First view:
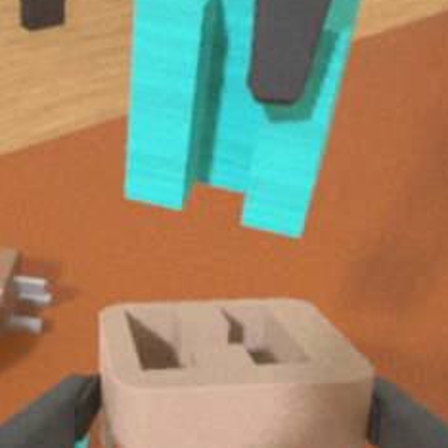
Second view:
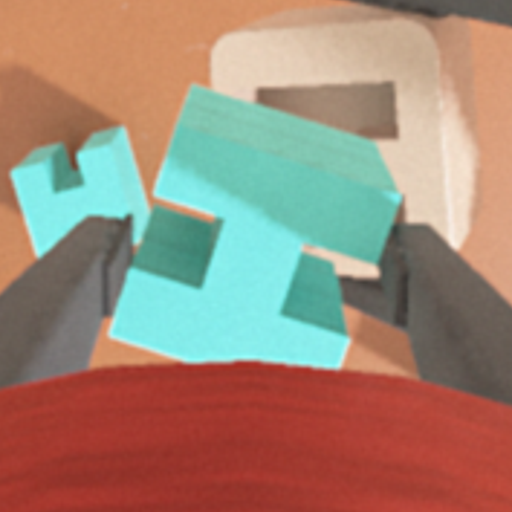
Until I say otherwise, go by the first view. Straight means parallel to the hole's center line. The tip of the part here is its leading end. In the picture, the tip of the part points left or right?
left
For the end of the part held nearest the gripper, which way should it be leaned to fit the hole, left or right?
left
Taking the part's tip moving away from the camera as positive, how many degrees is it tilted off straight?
20°
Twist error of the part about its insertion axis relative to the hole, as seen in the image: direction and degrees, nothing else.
clockwise 24°
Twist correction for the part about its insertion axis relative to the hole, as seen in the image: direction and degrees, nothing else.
counterclockwise 24°
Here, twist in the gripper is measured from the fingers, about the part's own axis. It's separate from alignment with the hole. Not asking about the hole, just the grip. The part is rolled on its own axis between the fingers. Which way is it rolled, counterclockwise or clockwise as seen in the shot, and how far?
Clockwise, 17°
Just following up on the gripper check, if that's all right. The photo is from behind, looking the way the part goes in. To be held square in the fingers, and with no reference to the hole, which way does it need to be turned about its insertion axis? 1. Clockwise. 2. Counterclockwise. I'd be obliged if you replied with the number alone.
2
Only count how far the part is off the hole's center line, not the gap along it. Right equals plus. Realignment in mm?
-2.7 mm
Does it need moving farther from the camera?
No.
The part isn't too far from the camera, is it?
Yes, it is.
